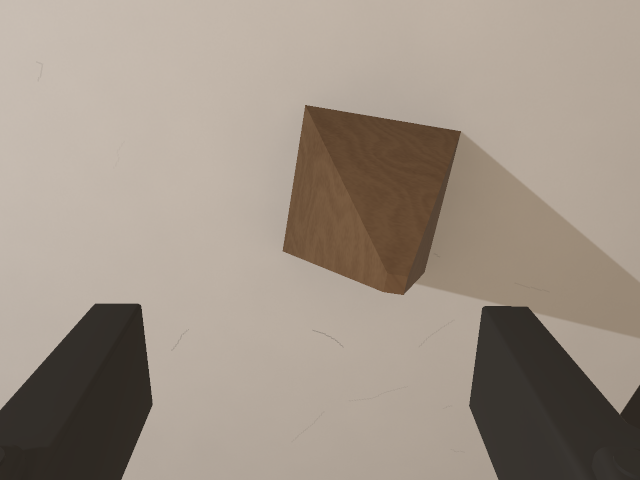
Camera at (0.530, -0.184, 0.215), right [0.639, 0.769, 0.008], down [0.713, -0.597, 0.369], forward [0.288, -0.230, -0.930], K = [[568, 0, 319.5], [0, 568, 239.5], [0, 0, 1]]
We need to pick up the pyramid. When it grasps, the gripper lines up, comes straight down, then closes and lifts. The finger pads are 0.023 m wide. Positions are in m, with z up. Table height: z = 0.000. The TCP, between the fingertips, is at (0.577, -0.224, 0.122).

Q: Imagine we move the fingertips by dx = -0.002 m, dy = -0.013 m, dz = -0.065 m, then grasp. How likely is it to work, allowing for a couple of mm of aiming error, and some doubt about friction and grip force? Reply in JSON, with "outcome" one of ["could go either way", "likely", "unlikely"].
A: {"outcome": "unlikely"}

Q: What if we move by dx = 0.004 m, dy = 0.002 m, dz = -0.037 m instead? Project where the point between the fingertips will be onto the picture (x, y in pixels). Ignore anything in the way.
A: (329, 284)

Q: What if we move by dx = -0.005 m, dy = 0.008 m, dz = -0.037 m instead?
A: (323, 243)

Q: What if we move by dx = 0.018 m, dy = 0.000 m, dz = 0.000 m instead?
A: (370, 417)

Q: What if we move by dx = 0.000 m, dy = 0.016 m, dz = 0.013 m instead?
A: (385, 351)

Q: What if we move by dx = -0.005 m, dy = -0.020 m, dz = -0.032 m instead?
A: (238, 313)

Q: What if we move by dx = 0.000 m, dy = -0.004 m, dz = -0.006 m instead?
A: (296, 352)

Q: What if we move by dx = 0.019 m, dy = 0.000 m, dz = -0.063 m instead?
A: (352, 283)

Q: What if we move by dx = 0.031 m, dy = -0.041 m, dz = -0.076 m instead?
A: (280, 357)
